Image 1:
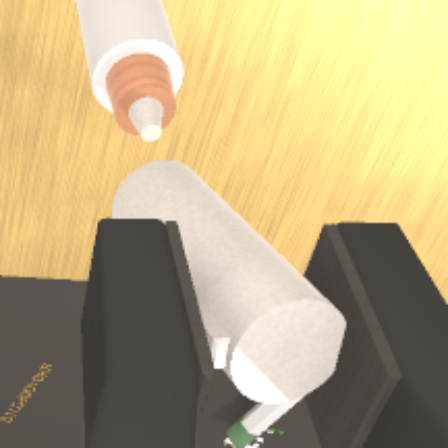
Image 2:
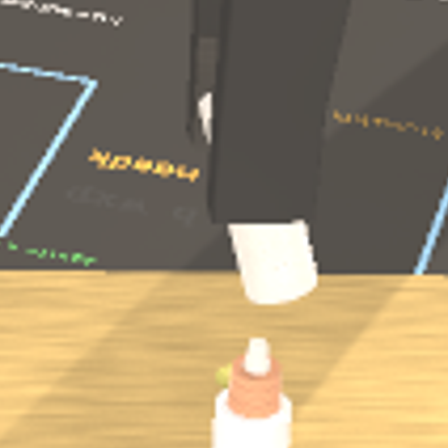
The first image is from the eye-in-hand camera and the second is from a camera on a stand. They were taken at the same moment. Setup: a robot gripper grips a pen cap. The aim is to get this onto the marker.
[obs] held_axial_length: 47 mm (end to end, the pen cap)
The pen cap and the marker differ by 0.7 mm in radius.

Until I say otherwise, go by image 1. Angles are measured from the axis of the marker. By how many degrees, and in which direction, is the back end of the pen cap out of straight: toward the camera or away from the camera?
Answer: 11°, toward the camera
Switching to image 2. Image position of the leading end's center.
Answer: [282, 288]
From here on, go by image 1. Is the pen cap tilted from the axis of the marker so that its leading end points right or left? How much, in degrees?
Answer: Left, 15°
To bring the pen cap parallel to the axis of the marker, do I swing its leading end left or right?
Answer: Right
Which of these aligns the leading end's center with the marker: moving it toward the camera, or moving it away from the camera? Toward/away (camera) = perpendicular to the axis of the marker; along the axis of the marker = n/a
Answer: Toward
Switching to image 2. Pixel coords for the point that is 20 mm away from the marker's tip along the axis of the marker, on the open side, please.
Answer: [264, 267]
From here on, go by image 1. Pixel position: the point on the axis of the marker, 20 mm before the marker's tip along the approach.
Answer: [169, 204]
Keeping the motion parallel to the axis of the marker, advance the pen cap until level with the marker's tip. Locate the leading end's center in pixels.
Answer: [144, 151]
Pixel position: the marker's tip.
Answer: [151, 133]
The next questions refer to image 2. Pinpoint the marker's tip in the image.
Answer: [258, 341]
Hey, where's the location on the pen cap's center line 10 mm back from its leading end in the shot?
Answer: [272, 248]
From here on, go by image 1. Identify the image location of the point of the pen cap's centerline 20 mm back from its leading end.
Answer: [204, 256]
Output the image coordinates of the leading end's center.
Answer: [156, 203]
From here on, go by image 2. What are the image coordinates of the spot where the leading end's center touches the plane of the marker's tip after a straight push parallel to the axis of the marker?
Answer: [277, 342]
